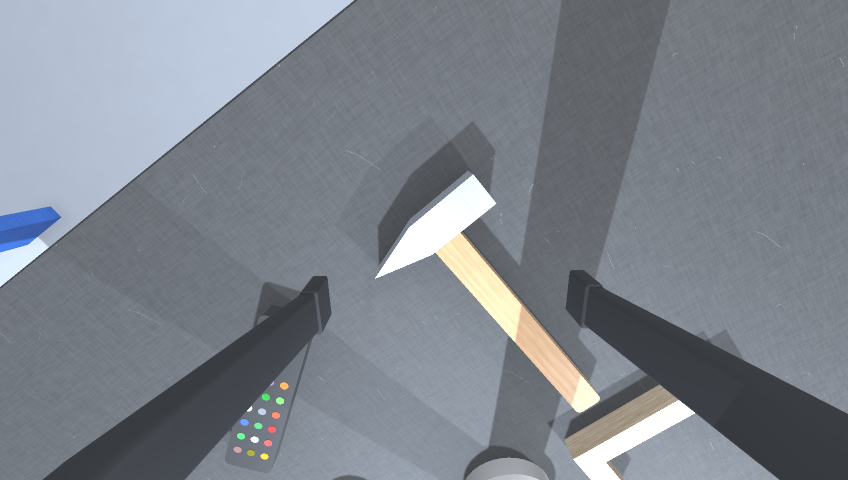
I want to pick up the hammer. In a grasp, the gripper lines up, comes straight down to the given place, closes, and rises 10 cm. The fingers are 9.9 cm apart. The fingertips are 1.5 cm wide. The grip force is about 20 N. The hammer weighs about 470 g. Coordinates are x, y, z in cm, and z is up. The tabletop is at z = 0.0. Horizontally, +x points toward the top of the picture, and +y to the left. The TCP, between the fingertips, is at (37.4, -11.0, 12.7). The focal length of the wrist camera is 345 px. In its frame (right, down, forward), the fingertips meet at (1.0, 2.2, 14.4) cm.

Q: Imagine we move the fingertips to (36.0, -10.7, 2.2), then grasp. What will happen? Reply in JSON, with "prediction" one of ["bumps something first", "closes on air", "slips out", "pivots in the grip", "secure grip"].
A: {"prediction": "secure grip"}

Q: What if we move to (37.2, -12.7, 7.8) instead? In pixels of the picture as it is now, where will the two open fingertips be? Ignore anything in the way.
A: (383, 260) and (561, 256)

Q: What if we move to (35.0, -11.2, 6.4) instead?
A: (362, 285) and (524, 281)

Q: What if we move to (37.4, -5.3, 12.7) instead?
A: (192, 296) and (430, 290)

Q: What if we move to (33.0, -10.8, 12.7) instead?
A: (333, 384) and (551, 378)
